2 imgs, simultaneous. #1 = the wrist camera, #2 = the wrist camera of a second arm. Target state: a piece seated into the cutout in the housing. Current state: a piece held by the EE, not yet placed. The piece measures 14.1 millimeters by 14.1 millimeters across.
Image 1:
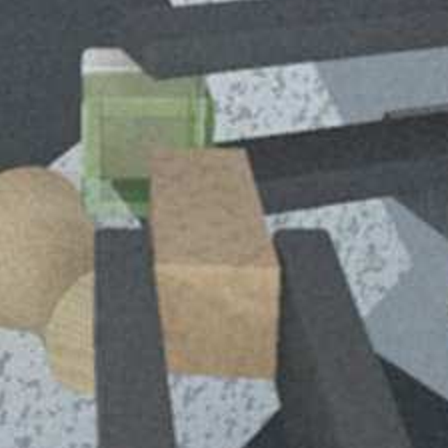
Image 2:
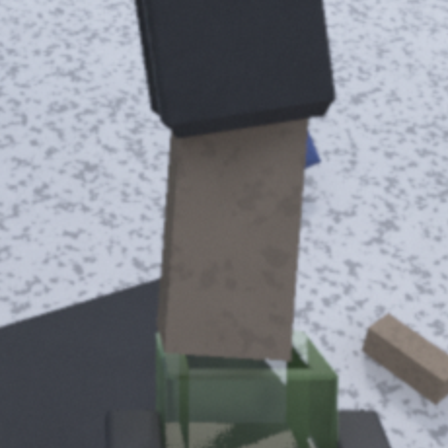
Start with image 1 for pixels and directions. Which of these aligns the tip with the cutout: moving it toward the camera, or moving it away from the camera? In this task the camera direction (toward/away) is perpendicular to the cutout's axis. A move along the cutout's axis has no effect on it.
toward

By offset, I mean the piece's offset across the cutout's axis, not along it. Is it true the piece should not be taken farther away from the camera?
Yes

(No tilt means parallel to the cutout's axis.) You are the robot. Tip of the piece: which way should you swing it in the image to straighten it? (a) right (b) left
b

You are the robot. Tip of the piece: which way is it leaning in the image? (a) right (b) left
a

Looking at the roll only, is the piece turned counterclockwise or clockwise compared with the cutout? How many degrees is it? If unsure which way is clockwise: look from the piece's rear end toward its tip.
0.0°

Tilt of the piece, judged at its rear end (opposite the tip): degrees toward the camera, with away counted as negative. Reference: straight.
4.3°

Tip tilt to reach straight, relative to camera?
4.3° toward the camera.
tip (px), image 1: [196, 191]
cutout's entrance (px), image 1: [147, 160]
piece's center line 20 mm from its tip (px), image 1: [205, 252]
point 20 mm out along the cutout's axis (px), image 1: [156, 224]
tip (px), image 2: [219, 342]
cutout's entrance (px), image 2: [241, 350]
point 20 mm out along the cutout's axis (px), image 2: [242, 193]
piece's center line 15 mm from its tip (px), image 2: [228, 216]
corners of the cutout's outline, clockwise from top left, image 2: [179, 334], [287, 334], [310, 368], [189, 368]
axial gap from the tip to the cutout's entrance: 3.1 mm
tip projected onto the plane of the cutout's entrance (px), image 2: [219, 368]
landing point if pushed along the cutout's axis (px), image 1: [193, 182]

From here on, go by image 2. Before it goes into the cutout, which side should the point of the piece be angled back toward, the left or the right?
It should be angled back toward the right.

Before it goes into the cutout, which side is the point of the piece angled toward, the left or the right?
It's angled toward the left.
